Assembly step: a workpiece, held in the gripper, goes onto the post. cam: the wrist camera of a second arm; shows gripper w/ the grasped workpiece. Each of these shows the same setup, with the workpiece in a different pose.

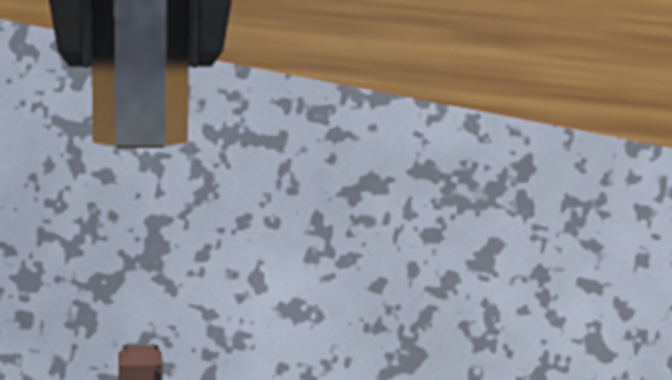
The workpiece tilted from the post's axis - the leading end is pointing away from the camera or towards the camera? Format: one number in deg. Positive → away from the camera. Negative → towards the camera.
0
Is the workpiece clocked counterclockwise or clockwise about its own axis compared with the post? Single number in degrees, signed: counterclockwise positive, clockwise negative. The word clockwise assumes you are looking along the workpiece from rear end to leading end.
0
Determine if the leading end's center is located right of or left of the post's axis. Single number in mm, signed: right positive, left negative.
0.0

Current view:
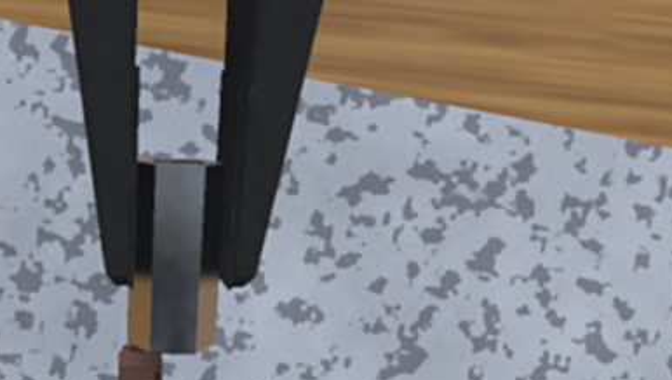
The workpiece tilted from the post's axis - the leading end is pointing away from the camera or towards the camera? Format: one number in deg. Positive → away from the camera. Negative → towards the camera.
-1
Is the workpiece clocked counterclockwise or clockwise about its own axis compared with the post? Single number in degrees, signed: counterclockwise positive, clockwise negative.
0
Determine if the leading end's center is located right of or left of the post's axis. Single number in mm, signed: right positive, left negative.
+4.4

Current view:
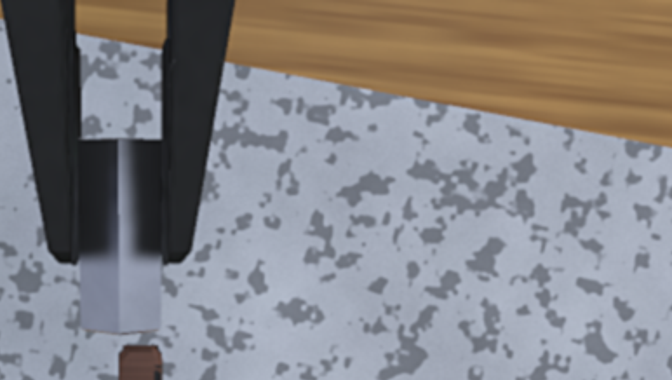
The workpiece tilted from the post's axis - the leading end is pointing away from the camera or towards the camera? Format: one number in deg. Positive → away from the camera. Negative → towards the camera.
-3
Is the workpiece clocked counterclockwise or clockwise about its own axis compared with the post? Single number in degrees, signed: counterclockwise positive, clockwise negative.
-31
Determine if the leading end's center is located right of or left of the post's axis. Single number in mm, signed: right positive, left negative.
-2.7

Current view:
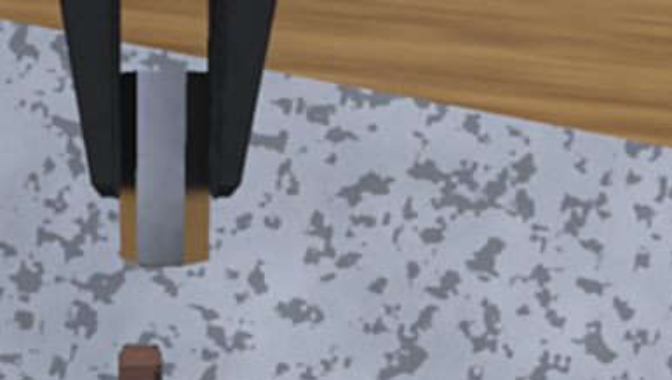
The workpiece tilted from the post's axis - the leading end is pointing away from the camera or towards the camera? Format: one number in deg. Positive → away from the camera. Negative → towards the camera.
-3
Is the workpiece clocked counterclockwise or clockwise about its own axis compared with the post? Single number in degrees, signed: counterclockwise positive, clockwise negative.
-7
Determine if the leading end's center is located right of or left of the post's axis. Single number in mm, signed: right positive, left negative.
+3.3

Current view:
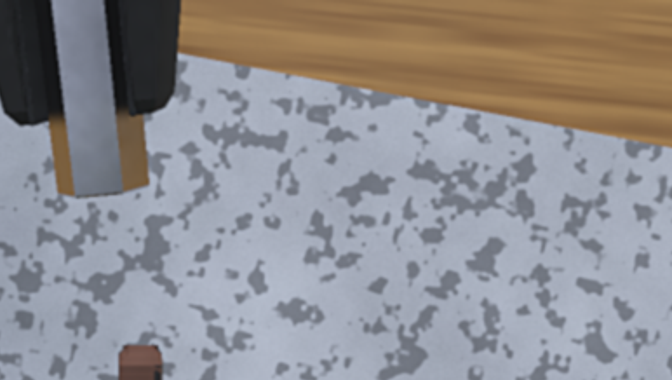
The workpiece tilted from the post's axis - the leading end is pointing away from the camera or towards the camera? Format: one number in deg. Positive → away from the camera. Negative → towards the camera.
0
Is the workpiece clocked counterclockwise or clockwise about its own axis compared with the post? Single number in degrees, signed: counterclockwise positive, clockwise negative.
-4
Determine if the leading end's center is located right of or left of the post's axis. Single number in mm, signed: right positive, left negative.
-5.0

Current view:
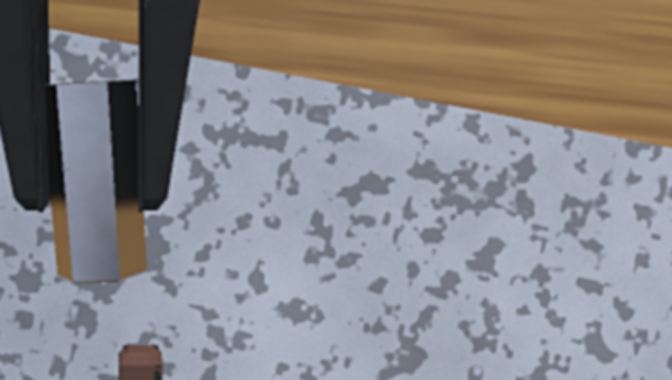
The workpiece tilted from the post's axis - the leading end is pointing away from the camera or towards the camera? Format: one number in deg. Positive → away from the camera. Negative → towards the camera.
0
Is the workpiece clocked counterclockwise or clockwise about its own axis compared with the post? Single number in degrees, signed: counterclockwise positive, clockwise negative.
-5
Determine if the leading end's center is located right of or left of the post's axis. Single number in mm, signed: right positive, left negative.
-5.4

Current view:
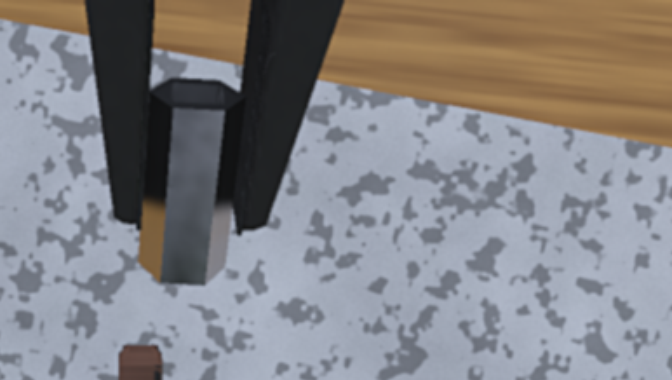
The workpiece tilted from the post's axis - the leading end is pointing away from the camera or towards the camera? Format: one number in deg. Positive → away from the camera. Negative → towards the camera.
+18
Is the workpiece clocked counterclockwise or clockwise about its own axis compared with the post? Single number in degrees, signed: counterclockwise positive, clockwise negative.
0
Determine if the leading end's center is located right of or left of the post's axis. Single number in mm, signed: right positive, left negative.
+5.9

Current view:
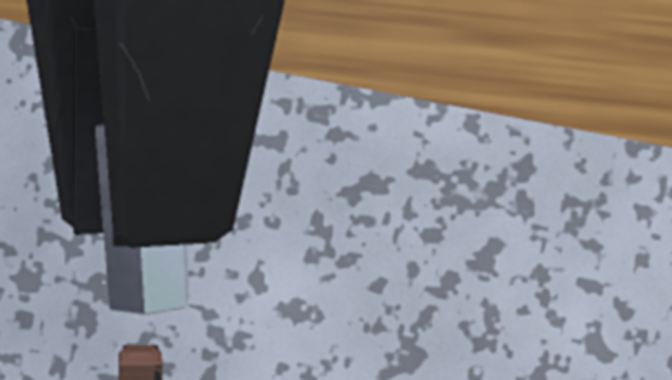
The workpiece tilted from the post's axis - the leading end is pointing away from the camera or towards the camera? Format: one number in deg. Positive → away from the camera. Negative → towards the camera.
0
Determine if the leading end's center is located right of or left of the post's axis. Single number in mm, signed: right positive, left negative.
+1.4
